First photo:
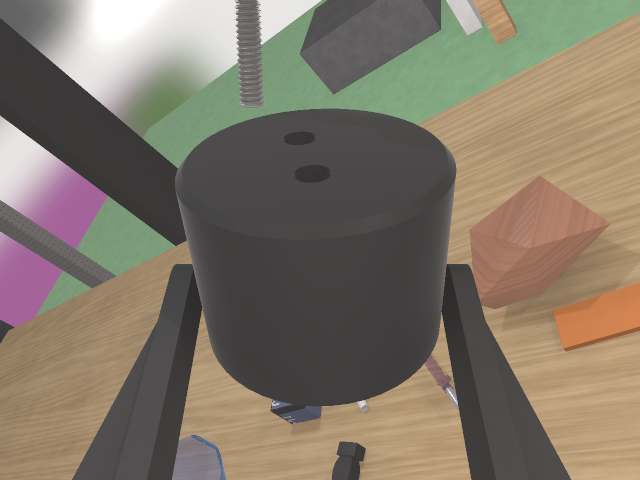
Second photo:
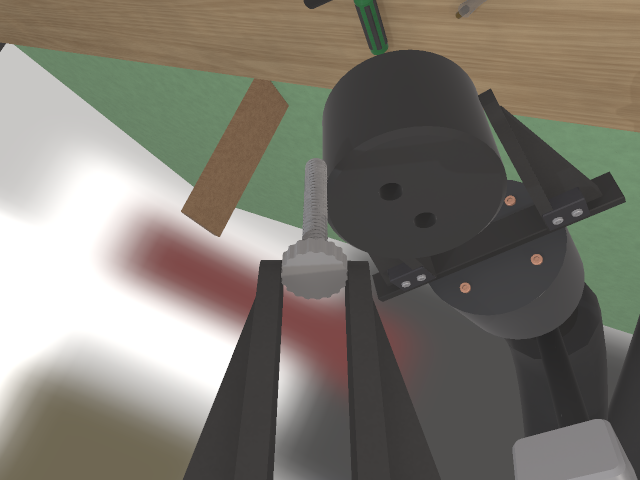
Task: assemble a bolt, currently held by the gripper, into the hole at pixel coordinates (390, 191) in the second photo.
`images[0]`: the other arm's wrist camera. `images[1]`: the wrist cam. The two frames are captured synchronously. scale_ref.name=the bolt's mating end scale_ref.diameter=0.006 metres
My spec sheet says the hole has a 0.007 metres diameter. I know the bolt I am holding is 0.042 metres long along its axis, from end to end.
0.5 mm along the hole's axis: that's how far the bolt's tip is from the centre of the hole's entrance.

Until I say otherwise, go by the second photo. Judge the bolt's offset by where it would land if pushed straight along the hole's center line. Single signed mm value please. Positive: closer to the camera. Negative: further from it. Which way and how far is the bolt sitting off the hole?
11.9
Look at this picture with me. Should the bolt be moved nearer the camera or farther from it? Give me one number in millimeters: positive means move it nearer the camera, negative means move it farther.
-11.9 mm
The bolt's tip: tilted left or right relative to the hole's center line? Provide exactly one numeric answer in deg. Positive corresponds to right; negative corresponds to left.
0
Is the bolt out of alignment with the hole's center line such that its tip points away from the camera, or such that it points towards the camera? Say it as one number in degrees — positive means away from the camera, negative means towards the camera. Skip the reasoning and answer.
7
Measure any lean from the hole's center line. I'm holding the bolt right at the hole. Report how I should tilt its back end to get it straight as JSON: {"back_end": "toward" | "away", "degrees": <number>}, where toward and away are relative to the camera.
{"back_end": "away", "degrees": 7}
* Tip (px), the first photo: [251, 104]
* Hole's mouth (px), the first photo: [299, 138]
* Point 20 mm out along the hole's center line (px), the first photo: [292, 37]
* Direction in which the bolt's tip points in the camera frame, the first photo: [-0.02, 0.89, 0.45]
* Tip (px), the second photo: [316, 166]
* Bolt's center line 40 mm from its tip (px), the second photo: [314, 271]
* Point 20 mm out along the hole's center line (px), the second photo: [398, 244]
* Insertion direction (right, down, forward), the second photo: [0.00, -0.74, 0.67]
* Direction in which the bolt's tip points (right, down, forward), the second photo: [0.00, -0.65, 0.76]
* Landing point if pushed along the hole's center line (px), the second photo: [316, 165]
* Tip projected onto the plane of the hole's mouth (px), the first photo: [251, 106]
